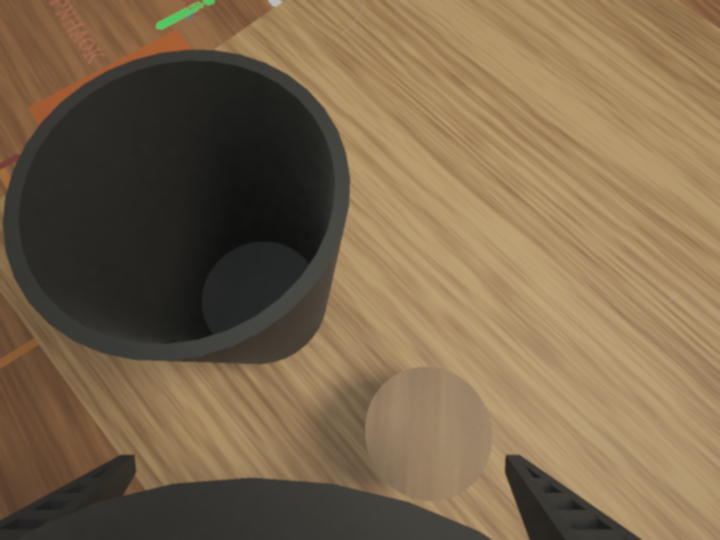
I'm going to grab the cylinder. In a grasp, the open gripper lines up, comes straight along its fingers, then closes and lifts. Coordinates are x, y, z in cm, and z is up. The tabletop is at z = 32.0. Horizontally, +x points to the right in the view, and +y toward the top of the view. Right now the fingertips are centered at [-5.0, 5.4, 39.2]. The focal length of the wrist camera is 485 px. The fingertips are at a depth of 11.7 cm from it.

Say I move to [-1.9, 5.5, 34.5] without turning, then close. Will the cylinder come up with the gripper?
Yes.

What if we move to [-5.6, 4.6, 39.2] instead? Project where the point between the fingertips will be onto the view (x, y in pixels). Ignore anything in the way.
[295, 498]

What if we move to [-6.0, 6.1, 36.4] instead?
[297, 433]
